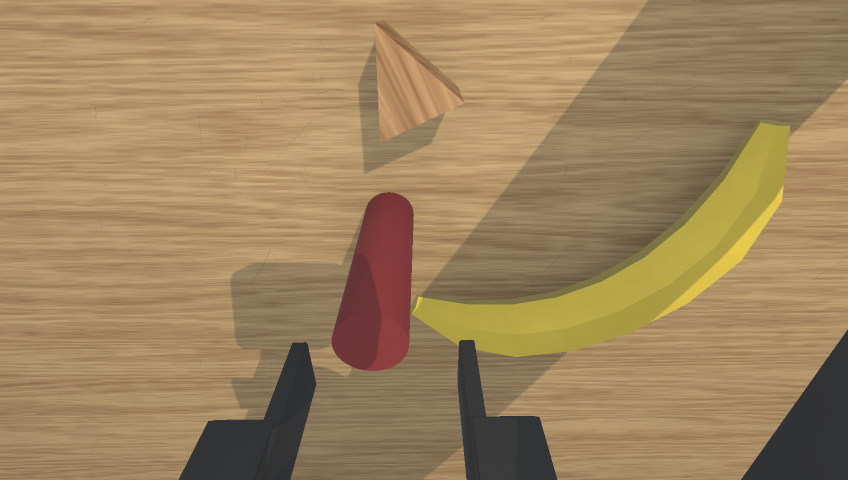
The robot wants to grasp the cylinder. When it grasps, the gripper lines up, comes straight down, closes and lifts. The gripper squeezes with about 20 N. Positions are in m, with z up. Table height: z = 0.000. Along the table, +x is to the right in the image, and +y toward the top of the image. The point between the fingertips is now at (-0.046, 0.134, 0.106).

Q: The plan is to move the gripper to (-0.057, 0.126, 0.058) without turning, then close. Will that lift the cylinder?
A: Yes

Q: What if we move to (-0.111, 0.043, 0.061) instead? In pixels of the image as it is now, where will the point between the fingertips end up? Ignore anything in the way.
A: (266, 422)

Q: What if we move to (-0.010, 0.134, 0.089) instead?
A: (502, 320)

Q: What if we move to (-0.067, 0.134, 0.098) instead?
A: (312, 340)

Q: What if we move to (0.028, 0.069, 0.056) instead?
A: (557, 376)

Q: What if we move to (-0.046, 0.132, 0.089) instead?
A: (389, 324)

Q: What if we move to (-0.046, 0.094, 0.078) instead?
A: (395, 378)

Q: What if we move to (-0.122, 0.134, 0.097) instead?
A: (129, 338)
